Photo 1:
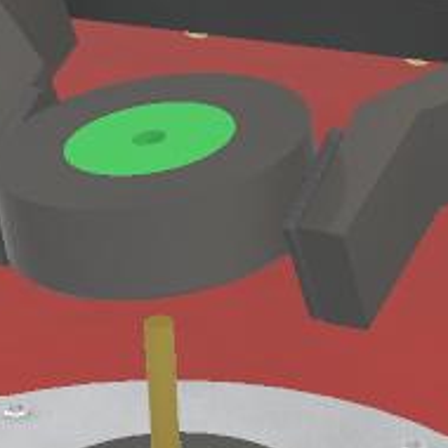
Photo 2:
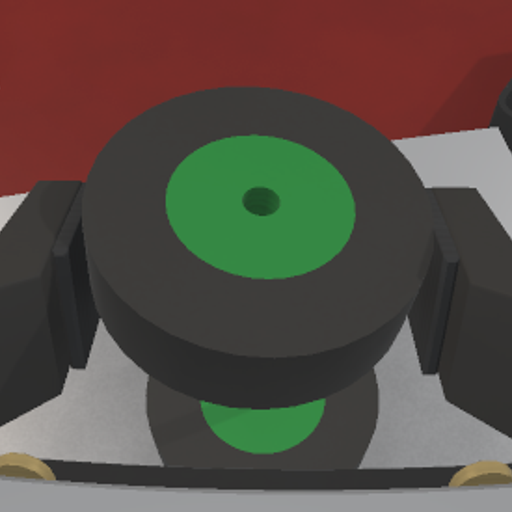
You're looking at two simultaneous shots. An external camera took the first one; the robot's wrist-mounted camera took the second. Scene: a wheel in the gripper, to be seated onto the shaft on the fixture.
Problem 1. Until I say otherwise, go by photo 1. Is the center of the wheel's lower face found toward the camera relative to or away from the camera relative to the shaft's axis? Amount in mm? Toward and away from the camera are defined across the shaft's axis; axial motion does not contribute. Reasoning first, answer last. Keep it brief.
Photo 1: leading end at (165, 227), shaft at (158, 321)
Photo 2: leading end at (251, 266), shaft at (266, 323)
Let g be the gap along the axis, d the offset away from photo 1's camera, and s the offset to the right in photo 1
s ≈ 1.6 mm
In photo 1 it looks 11.9 mm out along the axis: 0.9 g + 0.43 d = 11.9
In photo 2 it looks 7.1 mm out along the axis: 0.47 g - 0.76 d - 0.45 s = 7.1
Solving: g = 14.0 mm, d = -1.6 mm
=> toward, 1.6 mm
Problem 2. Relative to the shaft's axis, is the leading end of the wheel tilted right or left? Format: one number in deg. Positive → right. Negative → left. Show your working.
Leading end at (165, 227)
10 mm back along its center line: (152, 157)
If it were straight, that would be at (161, 155)
The difference has a component of 8.7 px left
At about 7.86 px/mm, that's 8.7 / 7.86 = 1.1 mm
Its top leans asin(1.1 / 10) = 6° that way, so its leading end points right
=> 6
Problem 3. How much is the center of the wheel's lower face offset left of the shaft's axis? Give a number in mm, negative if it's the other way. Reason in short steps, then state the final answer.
Leading end at (165, 227), shaft at (158, 321)
Gap along the axis ≈ 13.9 mm
Pushed straight on, it lands at (170, 326)
Its miss has a component of 12.0 px right
Scale that way ≈ 7.67 px/mm
Offset = 12.0 / 7.67 = 1.6 mm
=> -1.6
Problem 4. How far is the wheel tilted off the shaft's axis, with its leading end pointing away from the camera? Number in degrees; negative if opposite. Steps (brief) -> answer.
Leading end at (165, 227)
10 mm back along its center line: (152, 157)
If it were straight, that would be at (161, 155)
The difference has a component of 0.8 px toward the camera
At about 2.93 px/mm, that's 0.8 / 2.93 = 0.3 mm
Its top leans asin(0.3 / 10) = 2° that way, so its leading end points away from the camera
=> 2
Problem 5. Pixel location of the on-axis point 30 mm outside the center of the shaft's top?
(146, 107)
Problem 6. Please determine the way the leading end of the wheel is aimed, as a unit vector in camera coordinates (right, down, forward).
[0.18, 0.93, 0.32]
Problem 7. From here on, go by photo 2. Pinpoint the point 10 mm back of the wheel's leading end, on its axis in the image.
(259, 216)
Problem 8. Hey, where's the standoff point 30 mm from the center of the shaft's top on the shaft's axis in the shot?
(271, 195)
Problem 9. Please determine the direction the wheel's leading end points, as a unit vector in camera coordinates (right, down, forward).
[-0.10, 0.65, 0.76]
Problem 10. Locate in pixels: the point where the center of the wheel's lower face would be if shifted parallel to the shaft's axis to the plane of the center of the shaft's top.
(251, 318)
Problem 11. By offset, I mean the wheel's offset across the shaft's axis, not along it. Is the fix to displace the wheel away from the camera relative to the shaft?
No
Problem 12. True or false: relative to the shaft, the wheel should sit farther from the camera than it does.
False
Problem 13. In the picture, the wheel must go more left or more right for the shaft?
More right
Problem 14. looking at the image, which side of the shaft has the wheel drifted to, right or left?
left
